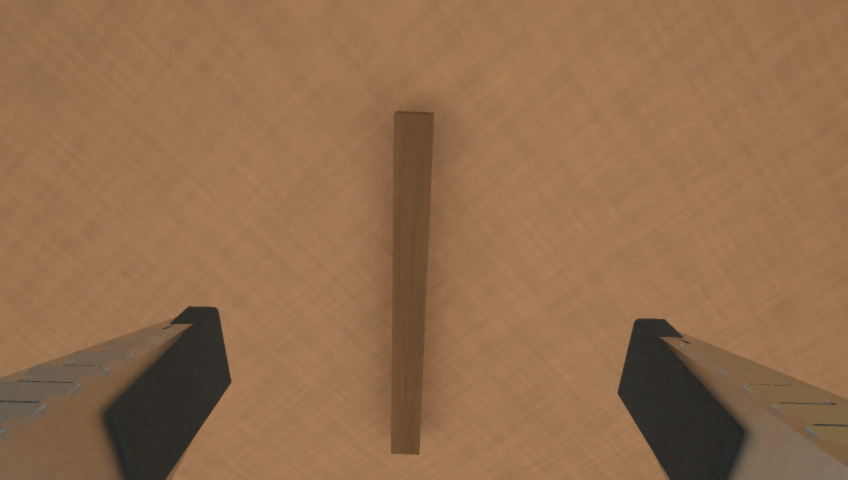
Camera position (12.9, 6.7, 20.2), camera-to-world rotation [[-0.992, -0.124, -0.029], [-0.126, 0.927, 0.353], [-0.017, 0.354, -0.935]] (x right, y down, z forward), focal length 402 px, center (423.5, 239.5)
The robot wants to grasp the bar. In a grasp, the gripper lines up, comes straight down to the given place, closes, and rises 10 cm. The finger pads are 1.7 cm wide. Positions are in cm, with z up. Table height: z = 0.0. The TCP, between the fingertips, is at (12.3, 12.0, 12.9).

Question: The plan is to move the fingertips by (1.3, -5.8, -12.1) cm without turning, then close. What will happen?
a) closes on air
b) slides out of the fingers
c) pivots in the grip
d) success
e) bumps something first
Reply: a
